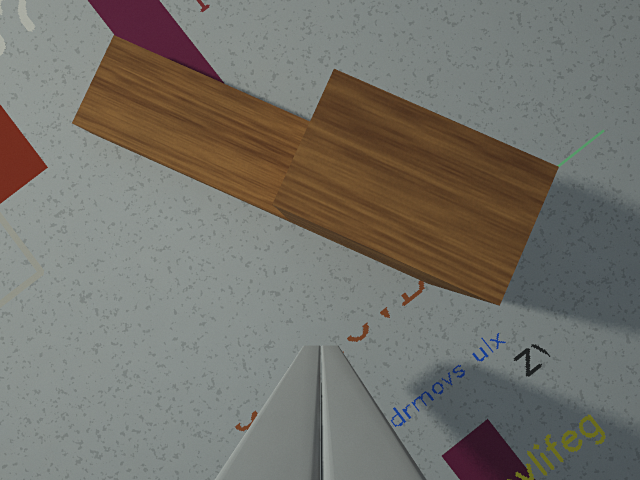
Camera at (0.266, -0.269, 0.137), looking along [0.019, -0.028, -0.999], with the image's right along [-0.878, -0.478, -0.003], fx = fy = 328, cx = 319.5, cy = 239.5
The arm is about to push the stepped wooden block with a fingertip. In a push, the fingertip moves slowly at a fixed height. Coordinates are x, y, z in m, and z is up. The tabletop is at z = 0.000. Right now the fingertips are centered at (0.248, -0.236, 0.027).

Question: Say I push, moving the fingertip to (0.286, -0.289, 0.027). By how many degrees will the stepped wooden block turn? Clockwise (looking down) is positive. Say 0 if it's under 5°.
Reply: 19

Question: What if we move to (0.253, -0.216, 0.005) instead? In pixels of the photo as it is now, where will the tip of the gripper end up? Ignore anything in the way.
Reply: (287, 384)

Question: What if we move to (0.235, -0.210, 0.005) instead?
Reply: (319, 419)

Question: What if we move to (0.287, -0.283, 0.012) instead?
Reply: (290, 192)

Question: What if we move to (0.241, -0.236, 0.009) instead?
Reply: (337, 356)

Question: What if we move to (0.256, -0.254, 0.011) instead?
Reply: (327, 296)

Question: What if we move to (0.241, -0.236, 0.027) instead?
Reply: (340, 372)
